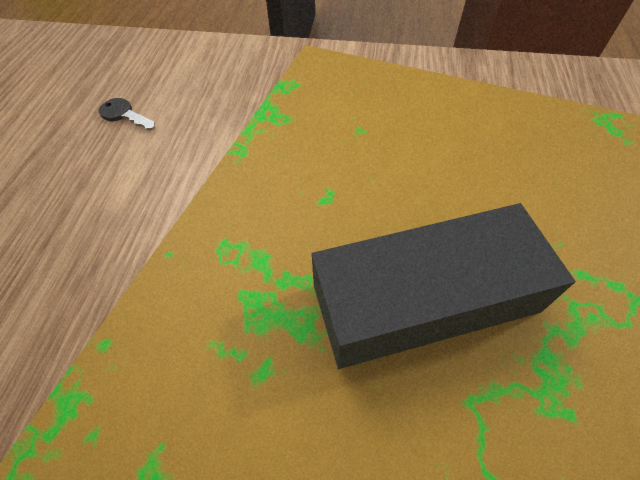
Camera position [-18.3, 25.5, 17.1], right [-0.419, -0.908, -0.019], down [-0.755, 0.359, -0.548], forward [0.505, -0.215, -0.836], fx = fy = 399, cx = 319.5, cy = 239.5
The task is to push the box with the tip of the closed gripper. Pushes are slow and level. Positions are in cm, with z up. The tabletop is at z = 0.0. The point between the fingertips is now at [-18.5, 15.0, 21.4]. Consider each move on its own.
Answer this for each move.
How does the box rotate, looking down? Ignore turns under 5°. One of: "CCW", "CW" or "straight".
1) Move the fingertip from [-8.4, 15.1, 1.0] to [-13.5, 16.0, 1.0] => CW
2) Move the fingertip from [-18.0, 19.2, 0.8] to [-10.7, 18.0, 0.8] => CW
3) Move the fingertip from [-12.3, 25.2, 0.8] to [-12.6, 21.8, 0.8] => straight
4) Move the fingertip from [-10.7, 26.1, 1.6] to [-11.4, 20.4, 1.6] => CW
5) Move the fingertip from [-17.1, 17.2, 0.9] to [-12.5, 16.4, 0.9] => CCW
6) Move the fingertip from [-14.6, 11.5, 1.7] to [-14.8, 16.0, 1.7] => CW
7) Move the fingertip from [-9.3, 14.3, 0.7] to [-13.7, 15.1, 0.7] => CW
